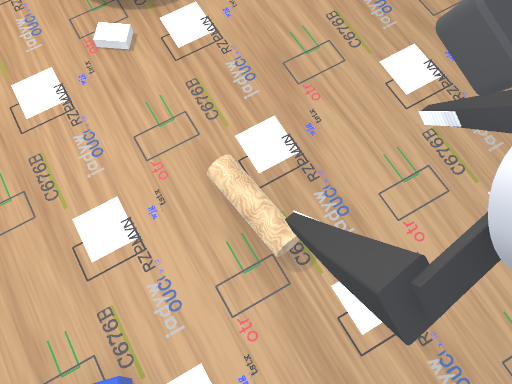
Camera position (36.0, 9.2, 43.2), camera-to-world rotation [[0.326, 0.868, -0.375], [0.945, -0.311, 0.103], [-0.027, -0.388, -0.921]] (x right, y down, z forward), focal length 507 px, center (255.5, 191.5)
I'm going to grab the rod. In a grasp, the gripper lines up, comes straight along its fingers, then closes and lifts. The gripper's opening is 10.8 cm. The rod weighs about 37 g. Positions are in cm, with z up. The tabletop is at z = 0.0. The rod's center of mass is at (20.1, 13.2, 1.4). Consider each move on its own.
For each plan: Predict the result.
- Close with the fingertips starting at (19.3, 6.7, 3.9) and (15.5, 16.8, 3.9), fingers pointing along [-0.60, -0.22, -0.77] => The fingers miss it, and close on air.
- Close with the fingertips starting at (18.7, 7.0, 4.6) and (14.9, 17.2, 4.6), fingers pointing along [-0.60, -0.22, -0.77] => The fingers miss it, and close on air.
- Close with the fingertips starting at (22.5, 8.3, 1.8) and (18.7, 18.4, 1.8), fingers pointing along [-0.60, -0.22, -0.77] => It's held firmly, and lifts cleanly.
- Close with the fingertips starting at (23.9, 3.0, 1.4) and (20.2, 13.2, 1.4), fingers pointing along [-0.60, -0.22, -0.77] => A finger hits the rod on the way in.
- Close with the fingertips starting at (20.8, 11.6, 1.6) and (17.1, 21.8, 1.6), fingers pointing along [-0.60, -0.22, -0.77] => It's held firmly, and lifts cleanly.
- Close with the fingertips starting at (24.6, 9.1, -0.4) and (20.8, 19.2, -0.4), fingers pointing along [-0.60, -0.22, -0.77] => A finger hits the table on the way in.
